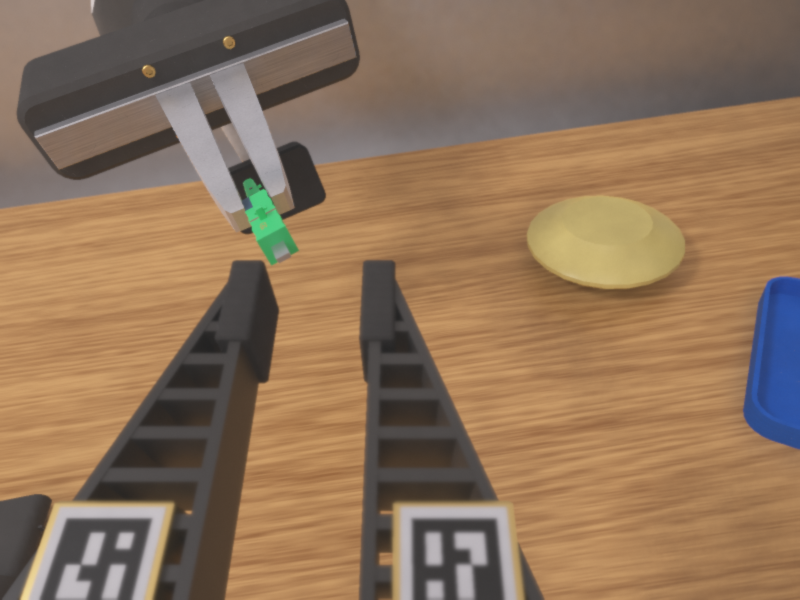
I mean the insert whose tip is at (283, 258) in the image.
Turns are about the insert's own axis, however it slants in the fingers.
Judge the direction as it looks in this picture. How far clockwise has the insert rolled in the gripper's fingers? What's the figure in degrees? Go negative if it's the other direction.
-5
